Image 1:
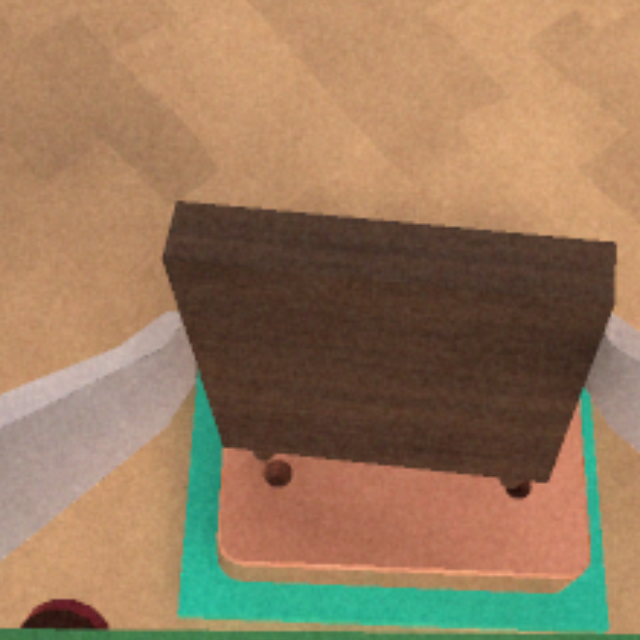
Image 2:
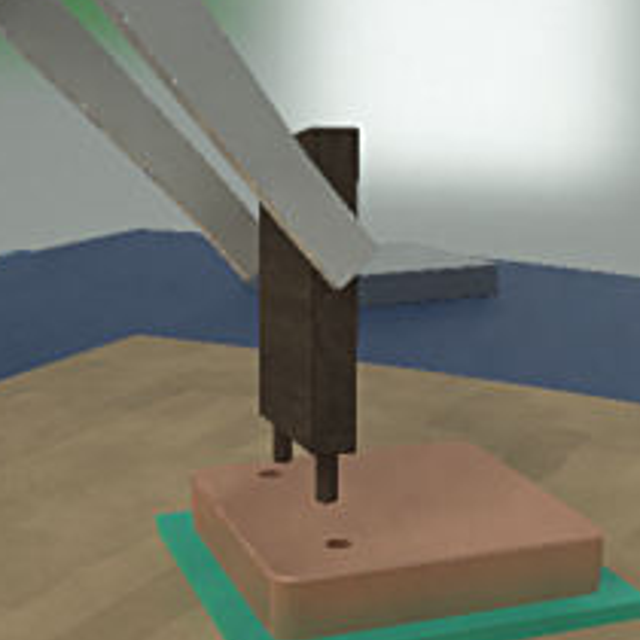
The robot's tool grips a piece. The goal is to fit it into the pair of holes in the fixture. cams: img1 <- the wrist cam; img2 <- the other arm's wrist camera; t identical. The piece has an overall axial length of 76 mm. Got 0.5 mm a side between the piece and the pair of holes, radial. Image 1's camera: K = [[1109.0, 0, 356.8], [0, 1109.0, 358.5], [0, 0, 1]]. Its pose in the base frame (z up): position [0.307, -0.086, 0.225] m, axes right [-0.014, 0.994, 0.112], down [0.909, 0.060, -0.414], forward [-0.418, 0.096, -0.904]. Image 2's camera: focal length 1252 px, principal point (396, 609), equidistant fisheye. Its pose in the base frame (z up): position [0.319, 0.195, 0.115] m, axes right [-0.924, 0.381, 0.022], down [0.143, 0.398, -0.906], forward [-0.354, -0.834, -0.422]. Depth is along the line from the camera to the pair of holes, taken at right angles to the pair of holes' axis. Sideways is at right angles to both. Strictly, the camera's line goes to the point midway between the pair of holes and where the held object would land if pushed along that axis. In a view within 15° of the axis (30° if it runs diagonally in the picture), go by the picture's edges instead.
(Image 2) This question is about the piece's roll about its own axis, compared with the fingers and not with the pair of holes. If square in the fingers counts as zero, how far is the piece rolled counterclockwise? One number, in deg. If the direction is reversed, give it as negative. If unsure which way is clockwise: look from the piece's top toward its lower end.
-6
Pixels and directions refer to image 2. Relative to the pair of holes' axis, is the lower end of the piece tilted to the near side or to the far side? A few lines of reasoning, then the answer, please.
If it were straight, the piece would be seen about 71° from end-on
It's seen about 79° from end-on
Its top leans 79 - 71 = 8° to the far side, so its lower end points to the near side
Answer: Near side
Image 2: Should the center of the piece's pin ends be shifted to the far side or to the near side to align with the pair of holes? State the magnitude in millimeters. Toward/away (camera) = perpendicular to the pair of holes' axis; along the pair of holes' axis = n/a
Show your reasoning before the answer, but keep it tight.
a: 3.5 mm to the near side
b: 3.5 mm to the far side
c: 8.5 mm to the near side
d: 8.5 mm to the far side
Image 2: lower end at (303, 480), pair of holes at (302, 506)
Image 1: lower end at (386, 464), pair of holes at (399, 479)
Let g be the gap along the axis, d the offset away from image 2's camera, and s the offset to the right in image 2
s ≈ 0.2 mm
In image 2 it looks 5.8 mm out along the axis: 0.94 g + 0.35 d = 5.8
In image 1 it looks -3.5 mm across the axis (right is positive): -1.0 d - 0.09 s = -3.5
Solving: g = 4.9 mm, d = 3.5 mm
Answer: a
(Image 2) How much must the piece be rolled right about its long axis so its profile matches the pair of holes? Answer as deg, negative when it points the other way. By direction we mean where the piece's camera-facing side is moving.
7
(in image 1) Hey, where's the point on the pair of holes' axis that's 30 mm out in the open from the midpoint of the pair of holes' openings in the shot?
(424, 425)
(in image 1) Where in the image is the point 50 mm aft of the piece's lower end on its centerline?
(387, 343)
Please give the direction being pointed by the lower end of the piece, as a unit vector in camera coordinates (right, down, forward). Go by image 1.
[0.02, 0.46, 0.89]
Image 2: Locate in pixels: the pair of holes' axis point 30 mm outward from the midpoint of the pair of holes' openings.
(301, 376)
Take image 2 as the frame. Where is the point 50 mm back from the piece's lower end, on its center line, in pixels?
(303, 257)
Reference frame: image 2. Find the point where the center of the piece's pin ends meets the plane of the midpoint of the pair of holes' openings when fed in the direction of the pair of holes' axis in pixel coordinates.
(303, 500)
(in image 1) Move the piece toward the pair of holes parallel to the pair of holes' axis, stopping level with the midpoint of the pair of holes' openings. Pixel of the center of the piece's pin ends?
(383, 472)
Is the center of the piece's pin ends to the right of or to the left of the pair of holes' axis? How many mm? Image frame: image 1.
Left, 3.5 mm
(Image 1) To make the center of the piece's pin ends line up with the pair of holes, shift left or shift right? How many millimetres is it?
Right, 3.5 mm
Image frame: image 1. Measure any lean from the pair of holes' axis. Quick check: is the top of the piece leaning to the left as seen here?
Yes.
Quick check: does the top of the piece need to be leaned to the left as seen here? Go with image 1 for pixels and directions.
No.
